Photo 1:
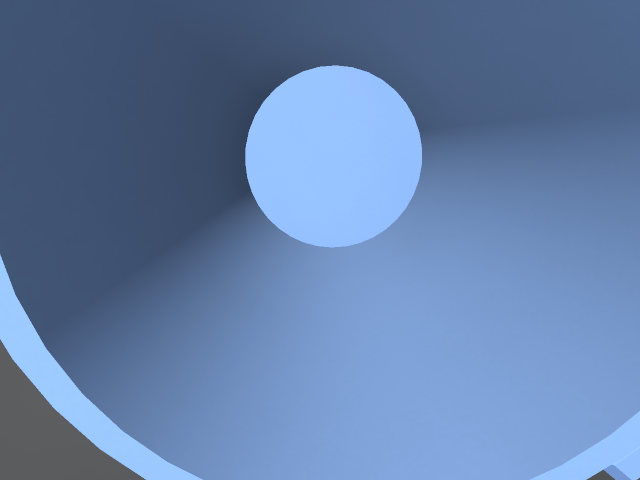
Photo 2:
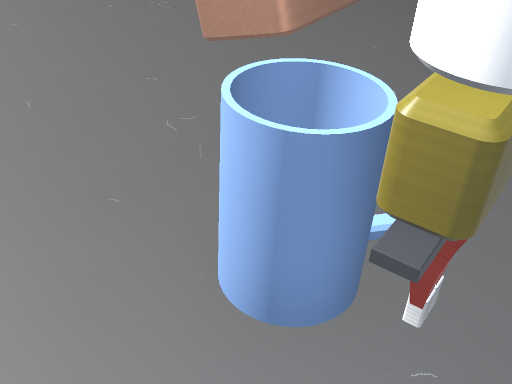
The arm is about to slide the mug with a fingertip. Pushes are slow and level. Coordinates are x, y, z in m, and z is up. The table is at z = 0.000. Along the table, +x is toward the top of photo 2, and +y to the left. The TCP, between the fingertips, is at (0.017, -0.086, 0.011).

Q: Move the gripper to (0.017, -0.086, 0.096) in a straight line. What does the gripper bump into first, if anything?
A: Nothing
